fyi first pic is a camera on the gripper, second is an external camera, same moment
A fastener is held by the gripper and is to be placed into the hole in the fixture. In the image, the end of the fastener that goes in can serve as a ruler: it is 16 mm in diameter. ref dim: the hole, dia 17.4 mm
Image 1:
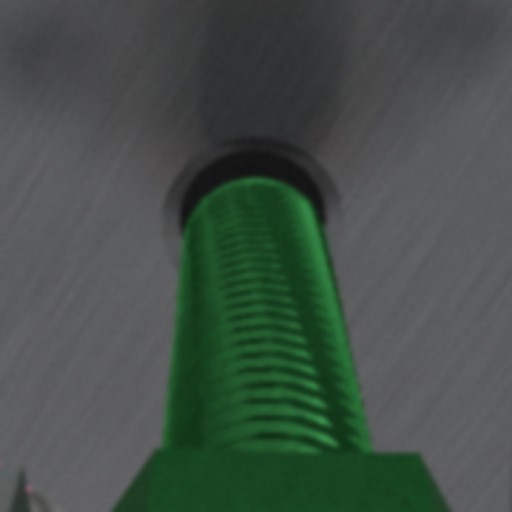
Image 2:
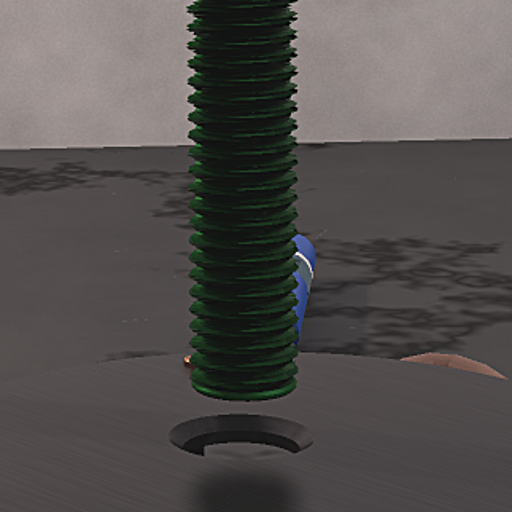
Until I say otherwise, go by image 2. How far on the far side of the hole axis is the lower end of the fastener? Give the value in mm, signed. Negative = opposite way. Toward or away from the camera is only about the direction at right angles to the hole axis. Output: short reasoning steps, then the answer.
Image 2: leading end at (243, 386), hole at (241, 436)
Image 1: leading end at (255, 243), hole at (253, 225)
Let g be the gap along the axis, d the offset away from image 2's camera, and s the offset to the right in image 2
s ≈ 0.4 mm
In image 2 it looks 7.2 mm out along the axis: 0.95 g + 0.31 d = 7.2
In image 1 it looks 0.1 mm across the axis (right is positive): -0.99 d - 0.15 s = 0.1
Solving: g = 7.6 mm, d = -0.2 mm
Answer: -0.2
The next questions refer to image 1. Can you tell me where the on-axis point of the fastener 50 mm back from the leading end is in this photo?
(267, 469)
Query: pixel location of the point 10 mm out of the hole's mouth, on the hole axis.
(254, 255)
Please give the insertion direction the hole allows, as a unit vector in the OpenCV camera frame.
[0.00, -0.22, 0.98]
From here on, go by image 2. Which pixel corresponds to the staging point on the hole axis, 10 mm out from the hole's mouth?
(240, 370)
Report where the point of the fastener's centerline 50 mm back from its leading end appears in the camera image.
(241, 46)
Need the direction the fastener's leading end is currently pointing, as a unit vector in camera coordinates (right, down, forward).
[0.04, 0.98, 0.21]
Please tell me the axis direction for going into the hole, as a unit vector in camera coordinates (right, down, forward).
[0.04, 0.98, 0.21]
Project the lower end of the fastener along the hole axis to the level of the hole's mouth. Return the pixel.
(244, 436)
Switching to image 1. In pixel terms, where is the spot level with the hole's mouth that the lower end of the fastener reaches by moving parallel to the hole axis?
(253, 222)
